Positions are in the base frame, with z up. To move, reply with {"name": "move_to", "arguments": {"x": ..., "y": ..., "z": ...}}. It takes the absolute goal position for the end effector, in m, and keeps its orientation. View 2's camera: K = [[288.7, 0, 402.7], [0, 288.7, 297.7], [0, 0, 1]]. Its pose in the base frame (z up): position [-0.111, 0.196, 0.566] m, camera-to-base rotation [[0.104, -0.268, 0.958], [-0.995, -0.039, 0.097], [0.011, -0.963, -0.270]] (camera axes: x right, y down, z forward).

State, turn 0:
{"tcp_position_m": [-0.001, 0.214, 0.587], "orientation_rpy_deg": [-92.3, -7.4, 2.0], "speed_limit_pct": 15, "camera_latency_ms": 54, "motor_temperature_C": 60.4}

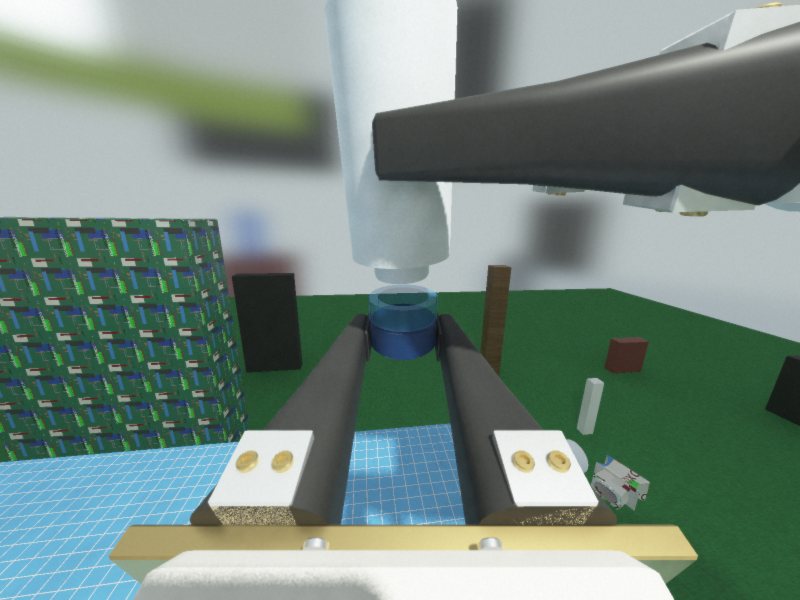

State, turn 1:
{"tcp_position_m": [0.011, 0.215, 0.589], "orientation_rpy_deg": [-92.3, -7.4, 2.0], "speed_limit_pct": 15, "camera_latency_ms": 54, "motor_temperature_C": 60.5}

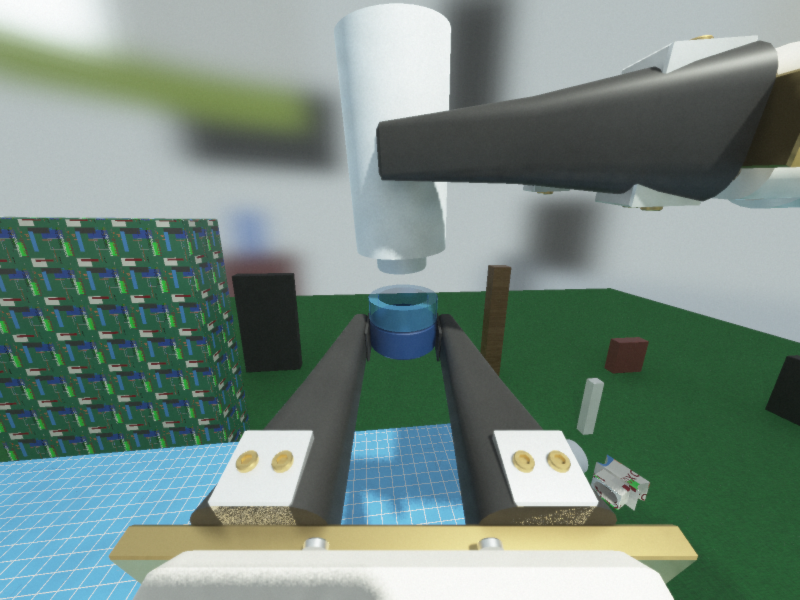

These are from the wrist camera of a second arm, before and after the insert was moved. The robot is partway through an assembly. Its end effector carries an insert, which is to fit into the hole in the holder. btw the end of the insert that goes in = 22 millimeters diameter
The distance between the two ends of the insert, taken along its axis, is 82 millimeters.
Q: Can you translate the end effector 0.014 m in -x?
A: {"name": "move_to", "arguments": {"x": -0.003, "y": 0.215, "z": 0.589}}
